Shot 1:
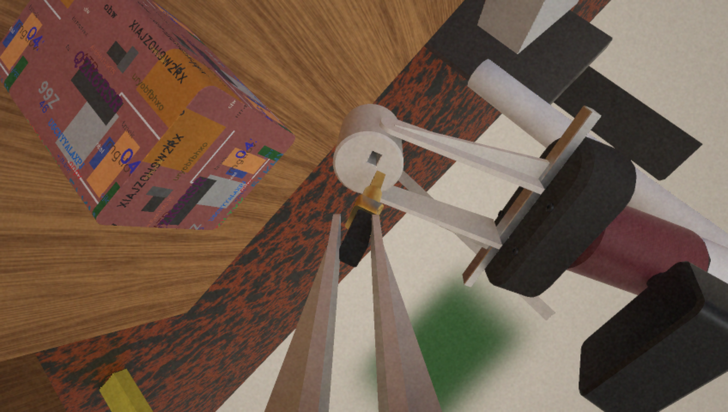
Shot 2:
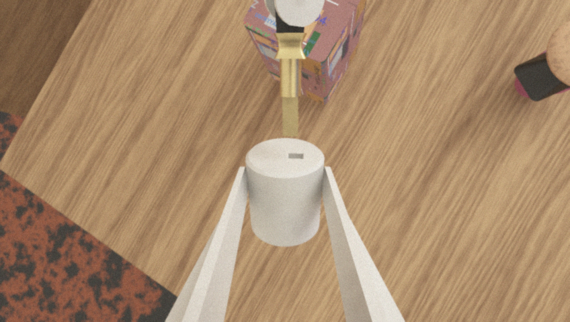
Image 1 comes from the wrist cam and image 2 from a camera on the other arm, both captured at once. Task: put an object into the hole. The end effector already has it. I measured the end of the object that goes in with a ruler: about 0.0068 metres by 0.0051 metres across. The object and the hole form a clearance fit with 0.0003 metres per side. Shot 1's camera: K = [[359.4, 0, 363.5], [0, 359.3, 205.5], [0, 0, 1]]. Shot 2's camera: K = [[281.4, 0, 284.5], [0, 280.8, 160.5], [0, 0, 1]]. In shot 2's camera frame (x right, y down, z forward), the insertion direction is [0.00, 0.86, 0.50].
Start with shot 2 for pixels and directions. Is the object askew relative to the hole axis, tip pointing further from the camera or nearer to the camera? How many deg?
Nearer, 9.2°
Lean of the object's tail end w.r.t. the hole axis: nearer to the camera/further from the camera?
Further
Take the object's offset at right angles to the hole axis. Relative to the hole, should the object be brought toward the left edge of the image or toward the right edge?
It should be brought toward the right edge.
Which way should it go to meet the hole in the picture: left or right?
Right
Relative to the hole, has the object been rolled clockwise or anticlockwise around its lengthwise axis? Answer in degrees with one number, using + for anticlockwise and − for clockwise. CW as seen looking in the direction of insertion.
1.0
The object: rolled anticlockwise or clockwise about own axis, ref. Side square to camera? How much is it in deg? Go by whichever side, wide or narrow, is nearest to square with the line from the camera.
Unclear from this view: probably between 7.0° clockwise and 25.0° anticlockwise. A closer look or another angle would help.
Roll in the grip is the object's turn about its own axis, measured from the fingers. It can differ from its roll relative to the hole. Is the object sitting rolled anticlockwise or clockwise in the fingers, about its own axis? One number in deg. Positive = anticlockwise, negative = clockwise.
-21.6
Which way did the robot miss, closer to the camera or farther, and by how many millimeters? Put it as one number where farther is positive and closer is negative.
-4 mm
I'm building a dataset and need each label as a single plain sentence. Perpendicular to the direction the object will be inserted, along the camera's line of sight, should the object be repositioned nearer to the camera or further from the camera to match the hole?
It should be repositioned further from the camera.
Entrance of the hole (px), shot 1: (374, 158)
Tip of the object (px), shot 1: (378, 177)
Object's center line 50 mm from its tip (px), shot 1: (358, 232)
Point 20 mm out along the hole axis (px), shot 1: (373, 177)
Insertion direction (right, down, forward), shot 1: [0.05, -0.57, 0.82]
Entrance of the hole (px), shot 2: (295, 155)
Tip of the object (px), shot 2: (290, 134)
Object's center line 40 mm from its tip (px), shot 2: (290, 40)
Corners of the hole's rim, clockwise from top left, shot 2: (288, 152), (303, 152), (302, 158), (287, 158)
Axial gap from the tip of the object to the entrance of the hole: 13 mm
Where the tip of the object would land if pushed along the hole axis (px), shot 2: (290, 159)
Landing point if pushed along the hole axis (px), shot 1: (379, 165)
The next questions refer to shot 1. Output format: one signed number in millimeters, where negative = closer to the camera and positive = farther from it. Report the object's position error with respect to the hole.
4
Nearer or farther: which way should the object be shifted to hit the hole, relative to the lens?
Nearer
